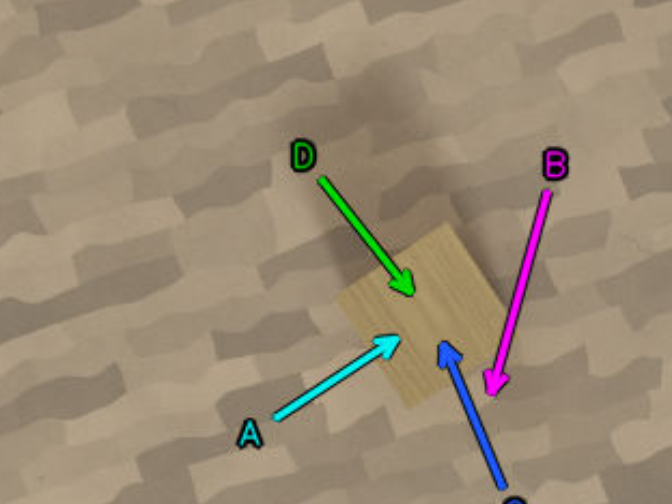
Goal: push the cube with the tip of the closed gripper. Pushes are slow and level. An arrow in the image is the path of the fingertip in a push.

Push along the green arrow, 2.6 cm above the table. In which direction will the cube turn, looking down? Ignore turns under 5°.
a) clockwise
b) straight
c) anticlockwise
b
